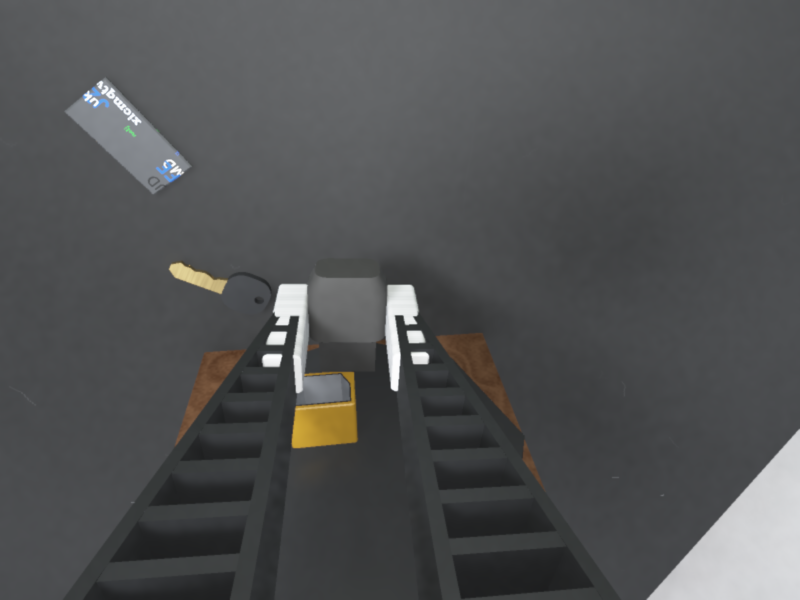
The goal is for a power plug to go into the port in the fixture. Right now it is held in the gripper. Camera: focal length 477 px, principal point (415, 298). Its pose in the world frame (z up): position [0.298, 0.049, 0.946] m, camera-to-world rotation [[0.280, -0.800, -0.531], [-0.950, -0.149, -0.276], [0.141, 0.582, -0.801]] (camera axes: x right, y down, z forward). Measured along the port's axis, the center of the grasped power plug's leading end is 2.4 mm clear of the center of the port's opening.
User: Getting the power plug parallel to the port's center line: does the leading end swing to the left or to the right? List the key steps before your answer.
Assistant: Leading end at (347, 360)
30 mm back along its center line: (347, 293)
If it were straight, that would be at (342, 296)
The difference has a component of 5.2 px to the right
At about 2.96 px/mm, that's 5.2 / 2.96 = 1.8 mm
Its back end leans asin(1.8 / 30) = 3° that way, so its leading end points to the left
Final answer: Right
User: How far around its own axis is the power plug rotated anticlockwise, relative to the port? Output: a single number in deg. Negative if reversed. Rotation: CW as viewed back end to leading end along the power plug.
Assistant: -2
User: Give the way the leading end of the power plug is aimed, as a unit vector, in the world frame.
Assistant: [-0.98, -0.20, 0.05]
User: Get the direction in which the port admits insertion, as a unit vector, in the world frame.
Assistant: [-0.97, -0.25, 0.00]
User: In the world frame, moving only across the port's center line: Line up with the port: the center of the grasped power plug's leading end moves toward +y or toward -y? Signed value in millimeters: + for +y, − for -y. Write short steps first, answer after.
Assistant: Move to the right ≈ -10.6 mm, along [0.25, -0.97, -0.06]
Move further from the camera ≈ -10.4 mm, along [-0.02, 0.06, -1.00]
y: -10.6 × -0.97 + -10.4 × 0.06 = 9.7 mm
Final answer: +9.7
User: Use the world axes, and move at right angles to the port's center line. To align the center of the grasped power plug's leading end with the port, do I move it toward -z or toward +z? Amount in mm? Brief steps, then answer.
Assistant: Move to the right ≈ -10.6 mm, along [0.25, -0.97, -0.06]
Move further from the camera ≈ -10.4 mm, along [-0.02, 0.06, -1.00]
z: -10.6 × -0.06 + -10.4 × -1.0 = 11.0 mm
Final answer: 11.0 mm +z
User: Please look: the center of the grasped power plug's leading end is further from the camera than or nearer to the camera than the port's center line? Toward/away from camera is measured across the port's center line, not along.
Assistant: Further
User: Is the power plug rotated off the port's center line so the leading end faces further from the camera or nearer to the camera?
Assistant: Nearer
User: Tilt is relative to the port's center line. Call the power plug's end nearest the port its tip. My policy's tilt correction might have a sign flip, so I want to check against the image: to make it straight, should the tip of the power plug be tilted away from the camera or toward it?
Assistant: The tip should be tilted away from the camera.
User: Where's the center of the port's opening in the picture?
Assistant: (320, 388)
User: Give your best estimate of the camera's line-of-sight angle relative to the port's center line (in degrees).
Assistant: 44
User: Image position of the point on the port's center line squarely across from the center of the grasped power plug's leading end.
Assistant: (320, 384)
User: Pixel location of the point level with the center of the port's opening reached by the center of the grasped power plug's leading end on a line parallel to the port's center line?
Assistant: (347, 365)
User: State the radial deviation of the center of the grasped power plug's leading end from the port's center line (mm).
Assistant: 14.8
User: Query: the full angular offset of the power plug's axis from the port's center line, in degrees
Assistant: 4
